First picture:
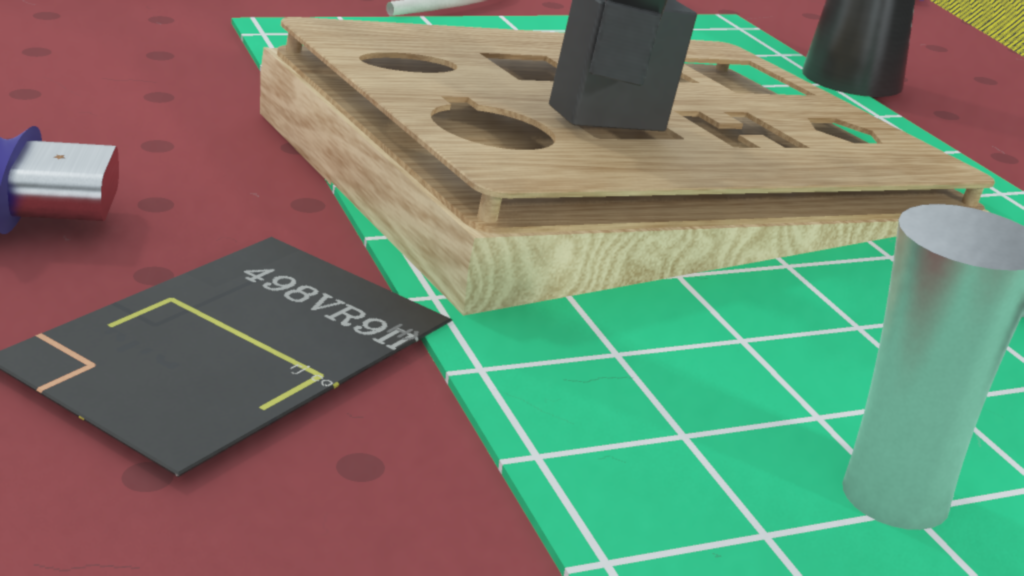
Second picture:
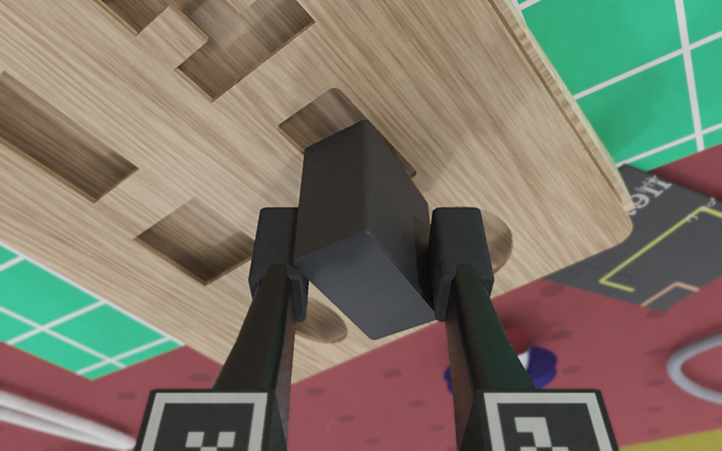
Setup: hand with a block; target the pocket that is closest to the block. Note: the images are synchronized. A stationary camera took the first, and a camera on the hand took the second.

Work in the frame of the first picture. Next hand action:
Twist the block 7.4° counterclockwise, as seen from its rear end. Shift the block 0.0057 m right and 0.0047 m away from the camera. Then push it straight in.

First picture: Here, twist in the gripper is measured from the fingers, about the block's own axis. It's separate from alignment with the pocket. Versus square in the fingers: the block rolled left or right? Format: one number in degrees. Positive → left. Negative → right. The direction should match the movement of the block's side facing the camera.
-30.8

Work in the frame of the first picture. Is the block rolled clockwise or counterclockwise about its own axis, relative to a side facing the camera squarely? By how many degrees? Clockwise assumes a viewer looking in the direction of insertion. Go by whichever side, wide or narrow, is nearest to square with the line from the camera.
counterclockwise, 30.7°
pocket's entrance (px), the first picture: (625, 127)
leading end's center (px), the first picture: (607, 118)
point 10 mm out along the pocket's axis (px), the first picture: (633, 95)
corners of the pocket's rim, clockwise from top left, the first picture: (562, 115), (650, 117), (686, 139), (597, 139)
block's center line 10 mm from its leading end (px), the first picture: (615, 85)
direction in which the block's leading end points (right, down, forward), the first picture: [-0.20, 0.89, 0.41]
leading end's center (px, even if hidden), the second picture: (368, 177)
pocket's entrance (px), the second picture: (349, 151)
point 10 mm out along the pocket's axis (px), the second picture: (348, 179)
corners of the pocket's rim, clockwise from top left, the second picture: (274, 127), (335, 84), (419, 174), (360, 207)
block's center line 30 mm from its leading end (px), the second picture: (370, 273)
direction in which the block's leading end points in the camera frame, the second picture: [0.00, -0.71, 0.70]
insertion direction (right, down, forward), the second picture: [0.00, -0.72, 0.70]
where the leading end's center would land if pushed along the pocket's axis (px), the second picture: (368, 170)
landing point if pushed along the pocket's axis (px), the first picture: (604, 127)
